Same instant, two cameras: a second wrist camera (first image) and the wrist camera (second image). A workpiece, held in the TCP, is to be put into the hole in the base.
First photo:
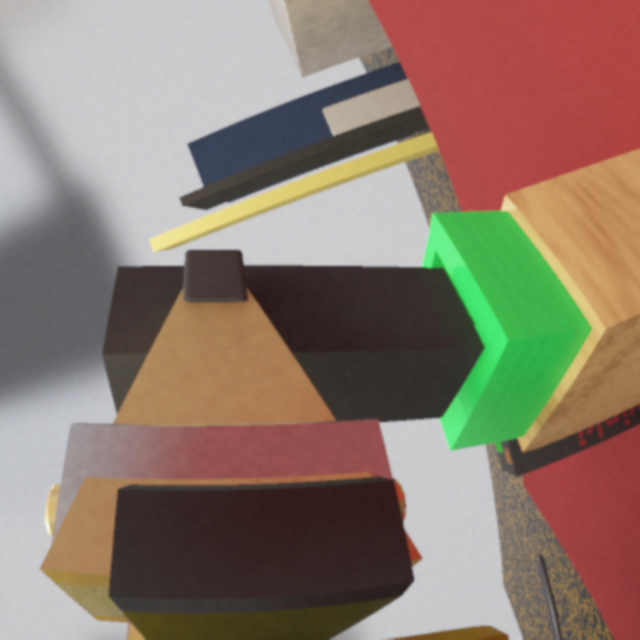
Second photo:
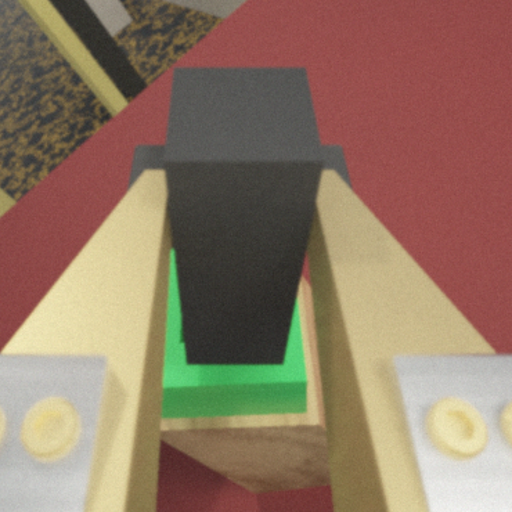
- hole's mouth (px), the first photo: (442, 322)
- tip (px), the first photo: (445, 343)
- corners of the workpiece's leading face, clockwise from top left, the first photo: (443, 267), (485, 347), (442, 418), (414, 340)
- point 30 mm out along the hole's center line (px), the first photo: (324, 334)
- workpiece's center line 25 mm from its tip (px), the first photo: (342, 346)
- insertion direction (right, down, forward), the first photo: [0.99, -0.09, -0.08]
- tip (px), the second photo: (234, 319)
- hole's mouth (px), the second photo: (226, 297)
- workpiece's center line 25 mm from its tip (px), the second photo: (236, 267)
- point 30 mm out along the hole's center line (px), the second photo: (213, 233)
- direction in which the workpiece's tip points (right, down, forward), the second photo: [0.00, 0.71, 0.70]
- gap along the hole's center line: 3.0 mm
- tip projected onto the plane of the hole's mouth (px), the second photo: (235, 325)
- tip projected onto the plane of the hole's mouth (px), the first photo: (456, 342)
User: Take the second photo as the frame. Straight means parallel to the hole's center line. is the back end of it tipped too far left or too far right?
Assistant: right
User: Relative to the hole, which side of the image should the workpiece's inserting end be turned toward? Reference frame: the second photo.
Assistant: Right
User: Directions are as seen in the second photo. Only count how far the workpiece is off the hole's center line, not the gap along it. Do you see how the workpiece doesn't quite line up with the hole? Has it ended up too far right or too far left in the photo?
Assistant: It's ended up too far right.
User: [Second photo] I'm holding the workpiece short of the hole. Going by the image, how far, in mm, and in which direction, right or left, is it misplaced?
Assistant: 0.9 mm, right
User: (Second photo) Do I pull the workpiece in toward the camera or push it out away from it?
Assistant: Push it out away from the camera, 8.6 mm.
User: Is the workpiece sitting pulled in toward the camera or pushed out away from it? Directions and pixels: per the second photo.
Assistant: Pulled in toward the camera, 8.6 mm.
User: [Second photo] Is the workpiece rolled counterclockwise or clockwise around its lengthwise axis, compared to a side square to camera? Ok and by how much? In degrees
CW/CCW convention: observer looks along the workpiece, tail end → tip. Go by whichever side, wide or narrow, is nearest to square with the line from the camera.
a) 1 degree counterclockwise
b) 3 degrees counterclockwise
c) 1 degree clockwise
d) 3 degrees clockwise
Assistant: b
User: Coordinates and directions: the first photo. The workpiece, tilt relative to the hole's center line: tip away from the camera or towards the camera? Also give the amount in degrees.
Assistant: 5 degrees away
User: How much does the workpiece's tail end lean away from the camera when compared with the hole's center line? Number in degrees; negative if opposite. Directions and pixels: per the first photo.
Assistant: -5
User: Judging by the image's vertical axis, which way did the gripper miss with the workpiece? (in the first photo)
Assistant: Down
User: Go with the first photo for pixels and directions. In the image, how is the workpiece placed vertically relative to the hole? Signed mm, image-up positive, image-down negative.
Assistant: -4.8 mm
